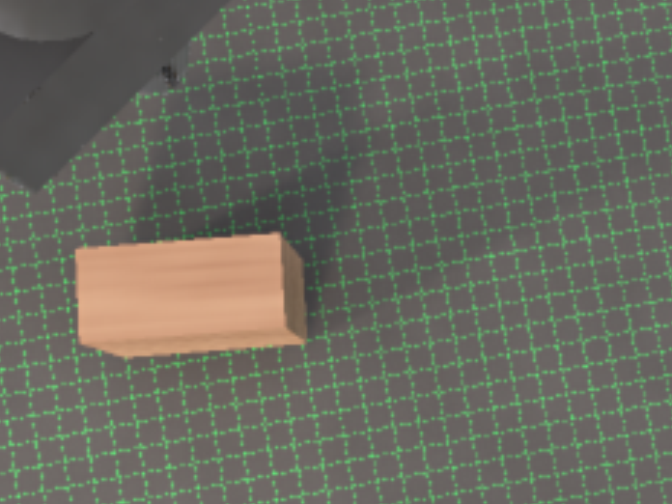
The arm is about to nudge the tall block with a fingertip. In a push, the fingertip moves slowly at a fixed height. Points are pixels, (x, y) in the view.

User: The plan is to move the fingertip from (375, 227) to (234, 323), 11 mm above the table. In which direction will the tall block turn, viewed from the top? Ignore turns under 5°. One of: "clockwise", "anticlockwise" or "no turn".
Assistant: clockwise
